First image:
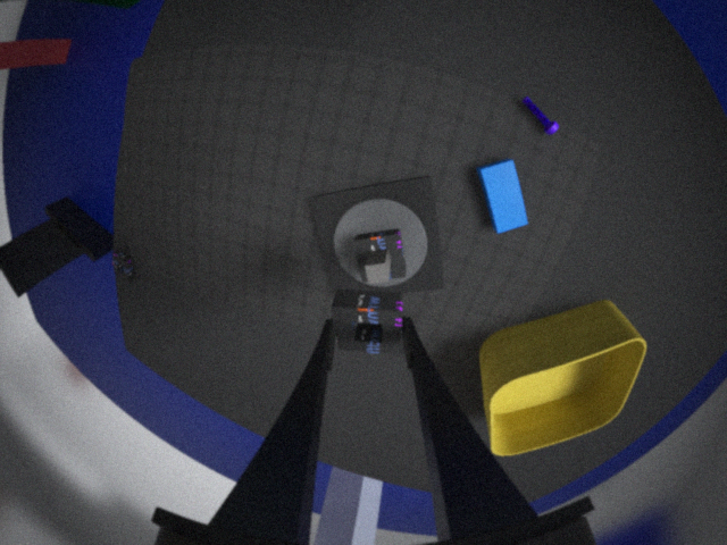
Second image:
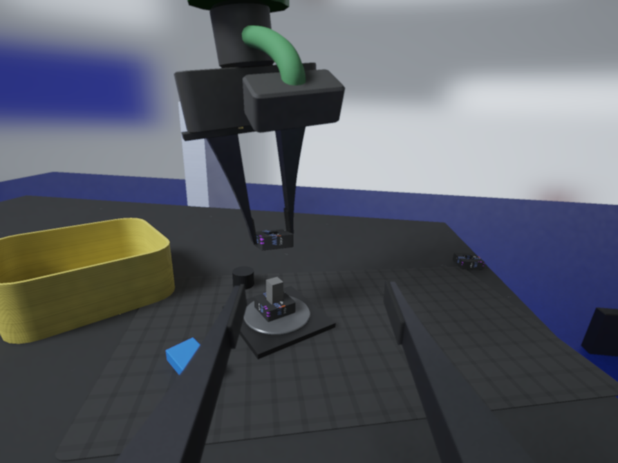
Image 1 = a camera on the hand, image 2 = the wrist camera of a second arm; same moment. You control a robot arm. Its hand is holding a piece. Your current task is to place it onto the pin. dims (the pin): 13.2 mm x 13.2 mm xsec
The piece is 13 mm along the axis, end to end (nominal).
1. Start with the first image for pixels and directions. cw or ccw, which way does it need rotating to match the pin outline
ccw
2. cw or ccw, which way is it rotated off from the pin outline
cw
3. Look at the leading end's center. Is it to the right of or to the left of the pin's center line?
right
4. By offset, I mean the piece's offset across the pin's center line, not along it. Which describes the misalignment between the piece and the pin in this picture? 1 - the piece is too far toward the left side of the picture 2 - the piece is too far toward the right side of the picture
2
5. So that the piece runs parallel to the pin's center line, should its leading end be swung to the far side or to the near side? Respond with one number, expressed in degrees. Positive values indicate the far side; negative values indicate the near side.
10
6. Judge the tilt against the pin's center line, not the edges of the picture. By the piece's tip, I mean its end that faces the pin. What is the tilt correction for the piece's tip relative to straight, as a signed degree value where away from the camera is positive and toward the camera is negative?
+10°
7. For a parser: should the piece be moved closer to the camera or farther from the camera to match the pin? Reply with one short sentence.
It should be moved closer to the camera.
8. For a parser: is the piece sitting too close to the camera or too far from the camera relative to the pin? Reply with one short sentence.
It is too far from the camera.
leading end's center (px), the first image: [370, 314]
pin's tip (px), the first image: [376, 273]
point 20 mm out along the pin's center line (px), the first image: [373, 289]
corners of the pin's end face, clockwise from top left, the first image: [364, 266], [385, 263], [388, 281], [368, 283]
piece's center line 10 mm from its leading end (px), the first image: [368, 328]
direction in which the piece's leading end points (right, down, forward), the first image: [0.16, -0.60, 0.78]
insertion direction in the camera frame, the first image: [0.14, -0.46, 0.88]
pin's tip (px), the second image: [274, 280]
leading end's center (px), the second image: [272, 245]
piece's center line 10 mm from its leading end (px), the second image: [272, 236]
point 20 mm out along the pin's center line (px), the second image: [274, 263]
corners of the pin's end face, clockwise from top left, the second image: [266, 279], [277, 276], [283, 282], [272, 285]
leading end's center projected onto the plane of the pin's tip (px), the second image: [272, 279]
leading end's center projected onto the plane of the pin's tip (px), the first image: [378, 279]
